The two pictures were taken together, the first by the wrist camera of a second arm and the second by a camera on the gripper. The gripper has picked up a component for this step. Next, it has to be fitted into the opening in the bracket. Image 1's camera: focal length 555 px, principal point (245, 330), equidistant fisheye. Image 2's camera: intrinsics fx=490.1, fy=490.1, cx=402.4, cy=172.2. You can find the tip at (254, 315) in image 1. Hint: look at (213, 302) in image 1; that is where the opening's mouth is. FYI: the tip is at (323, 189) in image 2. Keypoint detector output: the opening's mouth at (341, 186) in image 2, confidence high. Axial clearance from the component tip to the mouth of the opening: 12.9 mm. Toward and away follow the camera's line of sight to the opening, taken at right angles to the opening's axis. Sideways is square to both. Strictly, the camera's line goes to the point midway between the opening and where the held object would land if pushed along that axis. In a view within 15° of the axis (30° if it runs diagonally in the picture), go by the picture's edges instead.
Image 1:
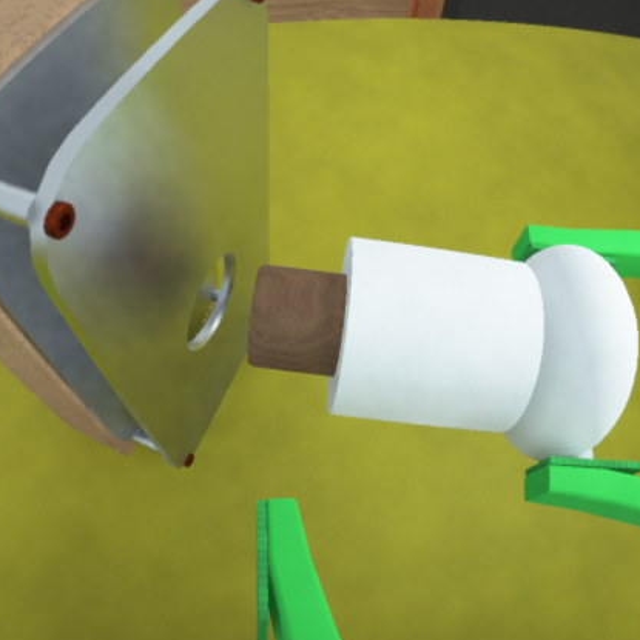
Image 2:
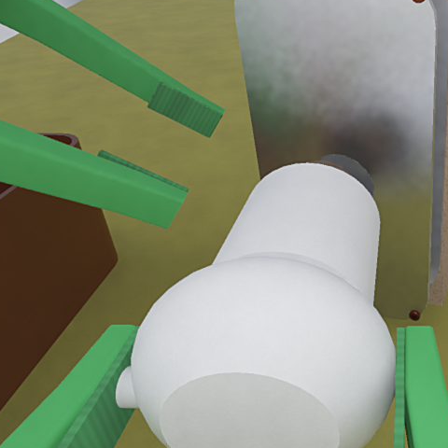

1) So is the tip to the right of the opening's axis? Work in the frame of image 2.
No
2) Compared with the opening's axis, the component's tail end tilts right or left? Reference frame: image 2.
Right
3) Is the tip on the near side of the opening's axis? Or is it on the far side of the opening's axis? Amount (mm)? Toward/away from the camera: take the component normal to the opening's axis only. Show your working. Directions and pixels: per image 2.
Image 2: tip at (323, 189), opening at (341, 186)
Image 1: tip at (254, 315), opening at (213, 302)
Let g be the gap along the axis, d the offset away from image 2's camera, and s the offset to the right in image 2
s ≈ -4.3 mm
In image 2 it looks 5.4 mm out along the axis: 0.61 g + 0.79 d + 0.01 s = 5.4
In image 1 it looks 10.8 mm out along the axis: 0.96 g + 0.13 d + 0.26 s = 10.8
Solving: g = 12.8 mm, d = -3.0 mm
Final answer: 3.0 mm to the near side
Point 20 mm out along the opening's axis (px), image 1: (282, 330)
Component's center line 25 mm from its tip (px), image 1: (354, 327)
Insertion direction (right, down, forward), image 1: [-0.90, -0.37, 0.22]
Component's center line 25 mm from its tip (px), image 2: (311, 228)
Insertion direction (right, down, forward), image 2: [0.29, -0.45, 0.85]
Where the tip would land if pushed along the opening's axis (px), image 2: (337, 174)
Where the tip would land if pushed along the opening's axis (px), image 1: (208, 296)
